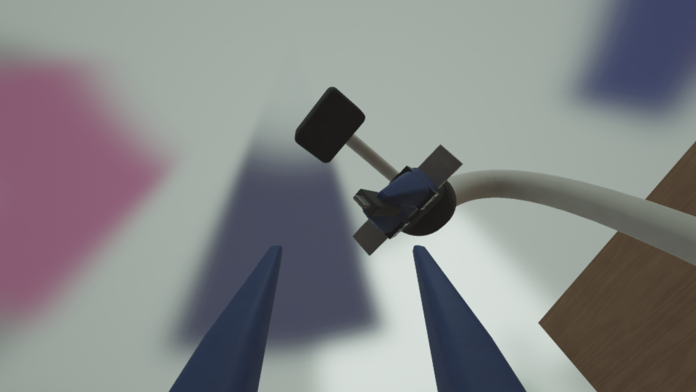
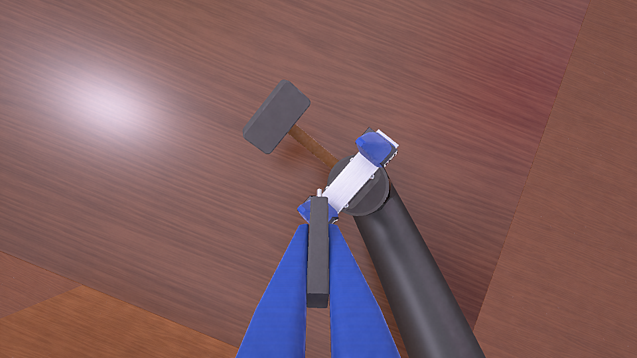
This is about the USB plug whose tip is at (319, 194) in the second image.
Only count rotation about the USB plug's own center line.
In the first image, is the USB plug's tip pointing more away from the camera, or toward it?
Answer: Toward
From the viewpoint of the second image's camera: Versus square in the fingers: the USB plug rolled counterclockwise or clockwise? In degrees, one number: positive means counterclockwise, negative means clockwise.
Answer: -1
